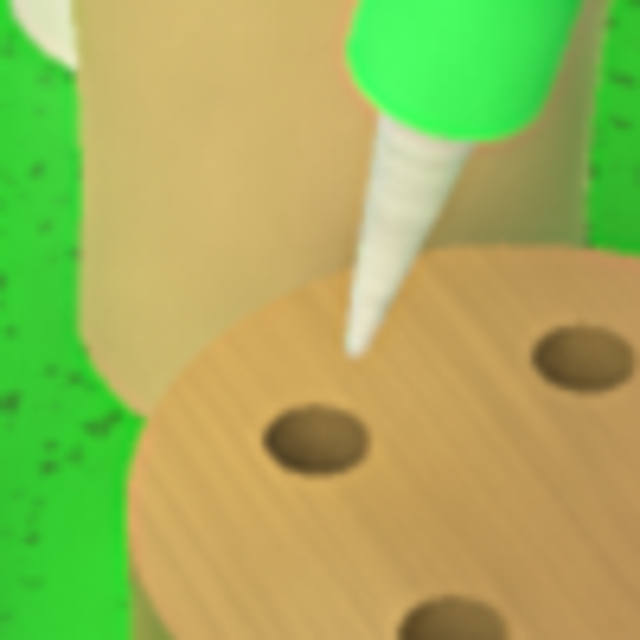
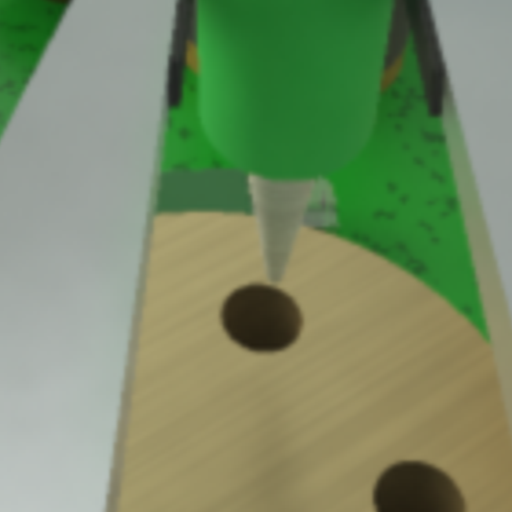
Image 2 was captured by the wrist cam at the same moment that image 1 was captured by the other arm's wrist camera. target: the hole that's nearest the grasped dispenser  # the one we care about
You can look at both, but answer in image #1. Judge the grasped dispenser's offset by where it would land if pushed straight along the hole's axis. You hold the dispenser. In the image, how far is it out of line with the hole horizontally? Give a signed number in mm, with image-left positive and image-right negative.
-4 mm
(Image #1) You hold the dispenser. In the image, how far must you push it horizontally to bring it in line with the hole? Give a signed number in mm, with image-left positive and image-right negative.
+4 mm
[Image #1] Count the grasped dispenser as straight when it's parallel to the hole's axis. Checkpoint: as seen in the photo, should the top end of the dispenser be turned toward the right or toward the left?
left
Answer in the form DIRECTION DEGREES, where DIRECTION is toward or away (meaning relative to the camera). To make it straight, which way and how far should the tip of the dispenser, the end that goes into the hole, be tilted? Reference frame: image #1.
toward 7
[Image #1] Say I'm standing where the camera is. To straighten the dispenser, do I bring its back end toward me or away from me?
Away
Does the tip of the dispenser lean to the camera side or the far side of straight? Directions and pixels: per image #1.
It leans to the far side, by 7°.
